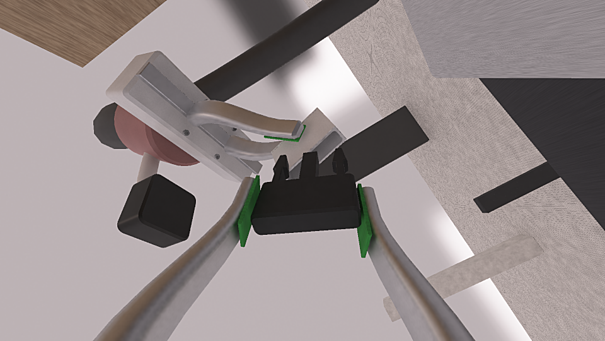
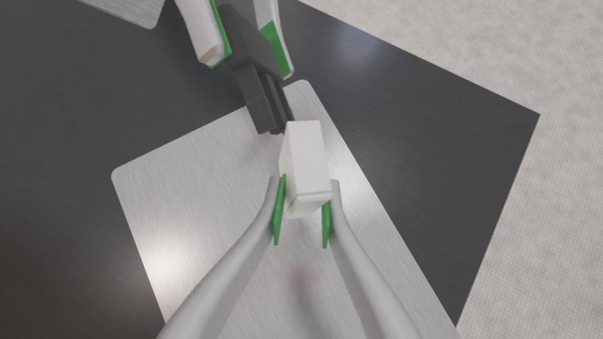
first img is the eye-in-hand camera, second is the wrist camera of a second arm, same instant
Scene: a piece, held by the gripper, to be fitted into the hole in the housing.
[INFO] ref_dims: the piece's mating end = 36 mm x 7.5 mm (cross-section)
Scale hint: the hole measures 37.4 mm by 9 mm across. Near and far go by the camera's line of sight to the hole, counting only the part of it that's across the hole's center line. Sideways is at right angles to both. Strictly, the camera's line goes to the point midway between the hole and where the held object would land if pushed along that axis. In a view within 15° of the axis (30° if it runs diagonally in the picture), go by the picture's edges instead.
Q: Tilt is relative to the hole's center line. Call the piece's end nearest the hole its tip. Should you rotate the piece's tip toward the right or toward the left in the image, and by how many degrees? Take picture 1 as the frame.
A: Toward the left, 17.2°
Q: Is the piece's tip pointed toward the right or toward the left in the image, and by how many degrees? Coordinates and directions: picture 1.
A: Toward the right, 17.2°
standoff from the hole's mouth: 6.0 mm
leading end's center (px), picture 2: (281, 132)
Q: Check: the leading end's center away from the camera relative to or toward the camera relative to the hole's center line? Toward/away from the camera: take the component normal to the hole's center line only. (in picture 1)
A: toward
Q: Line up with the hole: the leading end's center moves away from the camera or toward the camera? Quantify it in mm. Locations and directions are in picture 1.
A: away, 5.6 mm
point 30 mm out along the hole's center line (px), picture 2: (287, 85)
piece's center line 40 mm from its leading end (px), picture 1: (306, 208)
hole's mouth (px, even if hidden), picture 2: (295, 143)
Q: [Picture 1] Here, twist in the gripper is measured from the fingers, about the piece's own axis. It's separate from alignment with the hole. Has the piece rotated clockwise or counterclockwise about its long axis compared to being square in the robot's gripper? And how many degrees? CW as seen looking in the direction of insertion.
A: counterclockwise, 13.4°
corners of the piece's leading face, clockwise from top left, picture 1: (279, 155), (342, 147), (343, 160), (282, 167)
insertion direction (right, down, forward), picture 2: [0.14, 0.94, -0.30]
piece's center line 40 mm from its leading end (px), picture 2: (248, 46)
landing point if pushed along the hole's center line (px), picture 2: (282, 144)
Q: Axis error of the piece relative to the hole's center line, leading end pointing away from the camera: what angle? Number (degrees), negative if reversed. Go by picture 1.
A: 12.7
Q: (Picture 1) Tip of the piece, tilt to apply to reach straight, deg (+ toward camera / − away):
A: 12.7°
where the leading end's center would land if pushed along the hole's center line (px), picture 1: (307, 152)
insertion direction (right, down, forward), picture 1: [-0.28, -0.54, 0.79]
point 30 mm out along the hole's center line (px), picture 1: (334, 191)
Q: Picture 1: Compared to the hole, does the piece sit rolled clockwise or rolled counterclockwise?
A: clockwise
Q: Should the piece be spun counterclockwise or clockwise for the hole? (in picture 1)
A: Counterclockwise
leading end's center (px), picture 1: (311, 157)
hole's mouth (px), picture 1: (313, 158)
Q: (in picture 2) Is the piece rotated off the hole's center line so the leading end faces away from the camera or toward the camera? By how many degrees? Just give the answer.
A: away, 16.9°
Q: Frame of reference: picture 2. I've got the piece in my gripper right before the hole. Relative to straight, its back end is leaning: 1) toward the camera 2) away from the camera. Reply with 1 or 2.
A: 1
